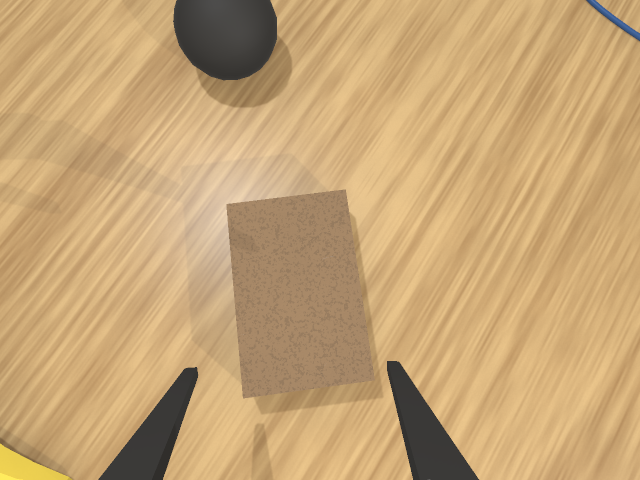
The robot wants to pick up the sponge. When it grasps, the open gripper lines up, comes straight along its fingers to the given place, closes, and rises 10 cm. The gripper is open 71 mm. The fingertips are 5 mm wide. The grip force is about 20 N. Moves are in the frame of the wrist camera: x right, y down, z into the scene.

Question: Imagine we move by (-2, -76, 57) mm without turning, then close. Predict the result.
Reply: The fingers miss it, and close on air.

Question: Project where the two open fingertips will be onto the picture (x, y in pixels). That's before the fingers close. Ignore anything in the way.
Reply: (224, 185) and (365, 181)

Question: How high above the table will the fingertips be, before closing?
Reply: 39 mm

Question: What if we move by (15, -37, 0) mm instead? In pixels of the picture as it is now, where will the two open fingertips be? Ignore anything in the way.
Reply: (238, 272) and (427, 266)

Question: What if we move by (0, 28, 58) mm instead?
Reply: (229, 392) and (369, 387)
